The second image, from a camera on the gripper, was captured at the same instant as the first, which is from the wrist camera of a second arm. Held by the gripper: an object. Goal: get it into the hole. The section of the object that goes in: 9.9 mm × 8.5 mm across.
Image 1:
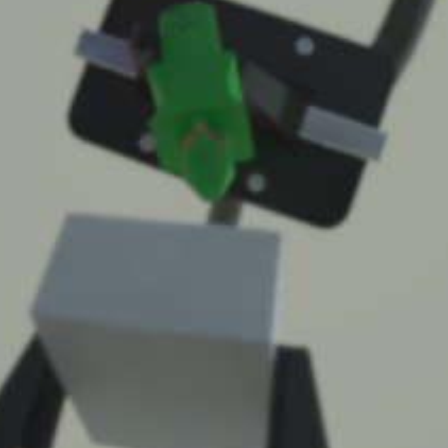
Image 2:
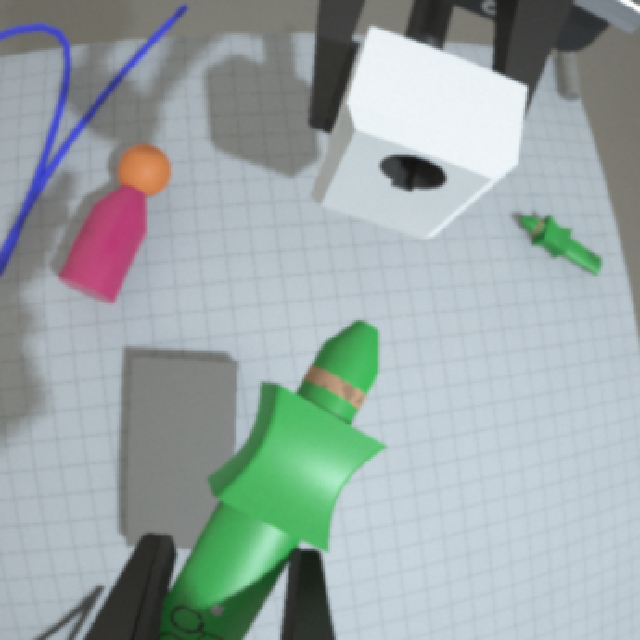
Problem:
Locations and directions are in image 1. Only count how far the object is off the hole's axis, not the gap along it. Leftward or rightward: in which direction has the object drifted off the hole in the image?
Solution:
Leftward
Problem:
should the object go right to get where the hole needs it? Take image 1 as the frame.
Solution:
yes
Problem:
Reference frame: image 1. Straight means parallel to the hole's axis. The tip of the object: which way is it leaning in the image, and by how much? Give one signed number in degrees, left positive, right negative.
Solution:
-14°
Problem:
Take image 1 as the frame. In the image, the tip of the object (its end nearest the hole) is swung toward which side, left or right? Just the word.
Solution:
right
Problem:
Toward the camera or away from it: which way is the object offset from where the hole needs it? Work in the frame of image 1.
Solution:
Toward
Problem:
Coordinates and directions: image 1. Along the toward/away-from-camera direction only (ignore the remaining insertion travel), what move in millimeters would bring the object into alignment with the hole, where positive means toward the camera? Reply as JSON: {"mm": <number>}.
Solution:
{"mm": -3.8}
